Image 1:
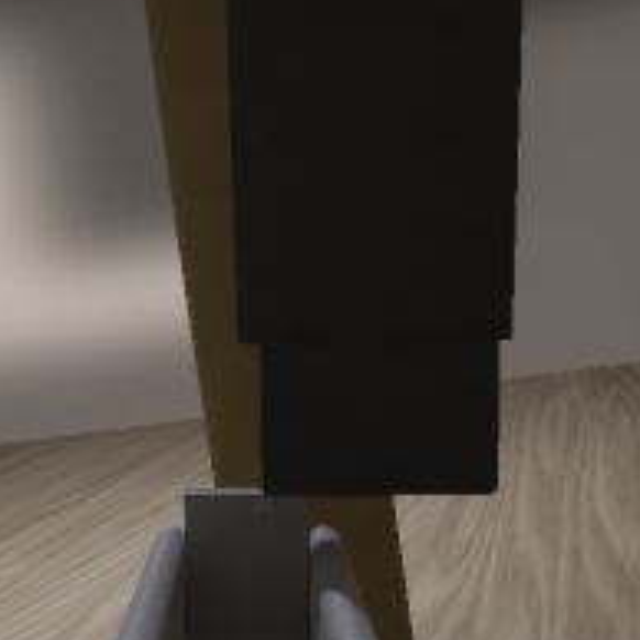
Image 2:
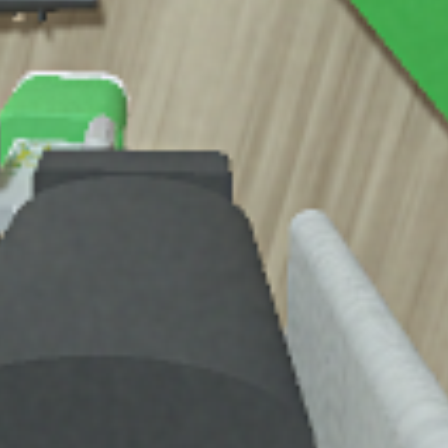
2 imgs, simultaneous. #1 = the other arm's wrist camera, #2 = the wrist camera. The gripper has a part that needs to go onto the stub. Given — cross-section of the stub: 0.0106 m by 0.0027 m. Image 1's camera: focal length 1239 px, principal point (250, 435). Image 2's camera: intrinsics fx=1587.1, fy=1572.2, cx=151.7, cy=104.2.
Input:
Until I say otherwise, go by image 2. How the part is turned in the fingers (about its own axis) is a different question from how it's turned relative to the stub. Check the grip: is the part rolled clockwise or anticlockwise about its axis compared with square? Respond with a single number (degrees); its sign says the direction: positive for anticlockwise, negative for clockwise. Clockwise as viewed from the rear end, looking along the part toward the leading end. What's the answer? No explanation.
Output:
0
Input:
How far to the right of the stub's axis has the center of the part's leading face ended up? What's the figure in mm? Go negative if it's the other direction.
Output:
11.0
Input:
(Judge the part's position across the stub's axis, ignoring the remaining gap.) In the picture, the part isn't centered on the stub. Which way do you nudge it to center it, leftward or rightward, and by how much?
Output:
Leftward, 11.0 mm
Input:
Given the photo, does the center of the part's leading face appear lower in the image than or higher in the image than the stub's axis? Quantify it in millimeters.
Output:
Higher, 2.0 mm
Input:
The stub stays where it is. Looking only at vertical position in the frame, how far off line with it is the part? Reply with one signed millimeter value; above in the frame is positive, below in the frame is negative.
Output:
+2.0 mm
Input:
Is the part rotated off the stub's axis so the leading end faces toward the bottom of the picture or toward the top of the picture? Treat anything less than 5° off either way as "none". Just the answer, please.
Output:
none
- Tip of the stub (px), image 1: (247, 491)
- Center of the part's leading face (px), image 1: (374, 483)
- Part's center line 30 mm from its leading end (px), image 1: (374, 126)
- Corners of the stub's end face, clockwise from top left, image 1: (186, 488), (310, 489), (310, 495), (183, 494)
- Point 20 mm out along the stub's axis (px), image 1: (247, 253)
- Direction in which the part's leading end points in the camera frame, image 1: [0.02, 0.99, 0.15]
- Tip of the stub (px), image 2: (29, 221)
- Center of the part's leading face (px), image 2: (134, 203)
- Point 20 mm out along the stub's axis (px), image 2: (13, 265)
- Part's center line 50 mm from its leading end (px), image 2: (118, 342)
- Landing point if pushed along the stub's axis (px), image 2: (134, 202)
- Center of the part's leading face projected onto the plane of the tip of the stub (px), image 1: (374, 487)
